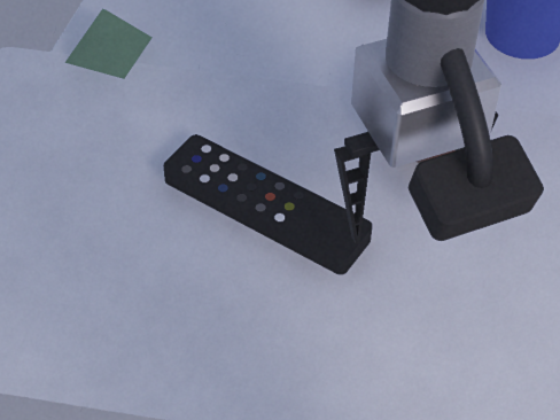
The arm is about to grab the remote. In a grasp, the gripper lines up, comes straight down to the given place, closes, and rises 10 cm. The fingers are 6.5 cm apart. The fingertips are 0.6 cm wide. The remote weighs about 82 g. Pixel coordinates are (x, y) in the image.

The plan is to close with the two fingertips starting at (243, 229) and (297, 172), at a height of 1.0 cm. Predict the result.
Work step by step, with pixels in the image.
Way in: clear.
The fingers overlap it by 0.6 cm from their tips.
Width at the pads: 4.0 cm
Once gripped, the pads press on it head-on.
Weight: about 82 g
Center of mass: (265, 202), 0.3 cm horizontally from the middle of where it's gripped
The pads can hold that.
Answer: It's held firmly, and lifts cleanly.
